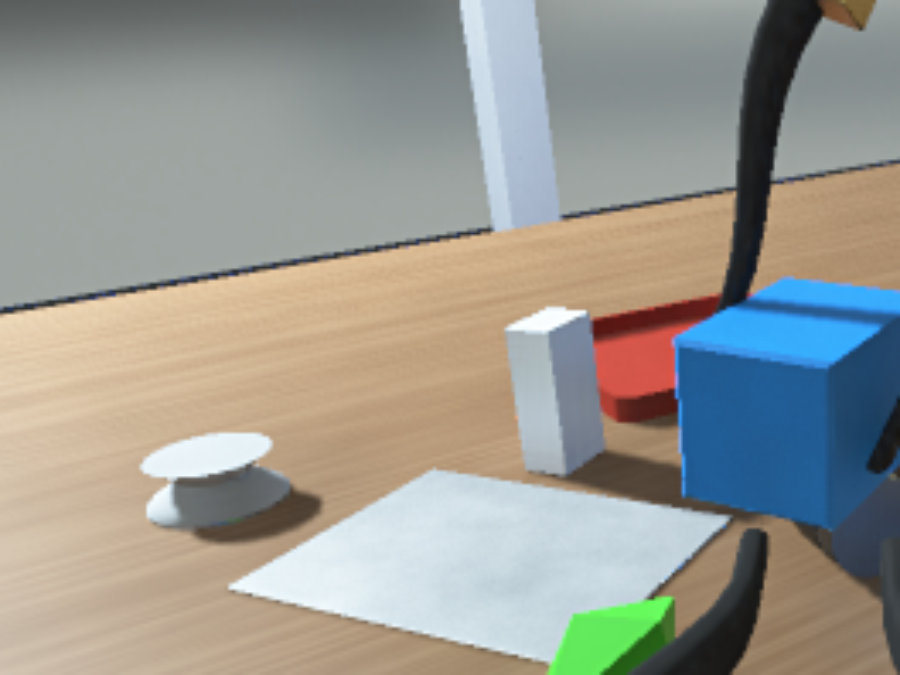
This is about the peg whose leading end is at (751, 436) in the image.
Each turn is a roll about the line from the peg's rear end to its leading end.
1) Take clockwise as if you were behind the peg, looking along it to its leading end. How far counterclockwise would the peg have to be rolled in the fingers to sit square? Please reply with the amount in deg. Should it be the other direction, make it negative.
17

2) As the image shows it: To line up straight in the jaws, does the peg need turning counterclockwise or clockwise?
Clockwise

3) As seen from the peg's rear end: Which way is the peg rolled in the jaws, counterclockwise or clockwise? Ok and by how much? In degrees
Clockwise, 17°
